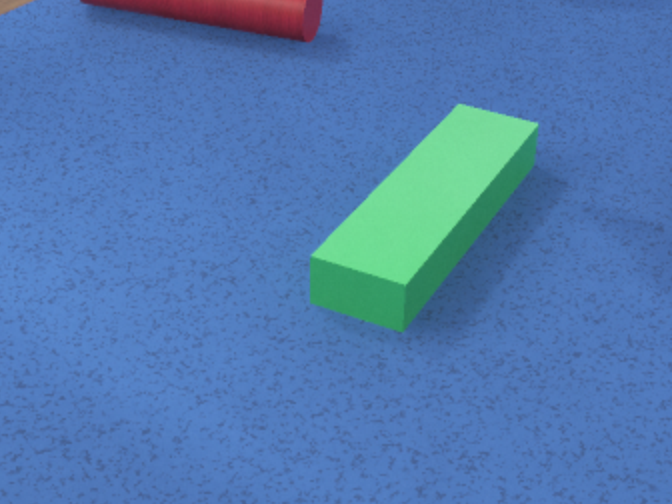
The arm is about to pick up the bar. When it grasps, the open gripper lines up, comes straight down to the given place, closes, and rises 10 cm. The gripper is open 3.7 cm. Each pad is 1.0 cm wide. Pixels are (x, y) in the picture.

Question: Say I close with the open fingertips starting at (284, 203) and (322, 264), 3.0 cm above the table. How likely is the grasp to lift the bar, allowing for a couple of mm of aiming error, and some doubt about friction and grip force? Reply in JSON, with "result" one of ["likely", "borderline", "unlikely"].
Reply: {"result": "unlikely"}
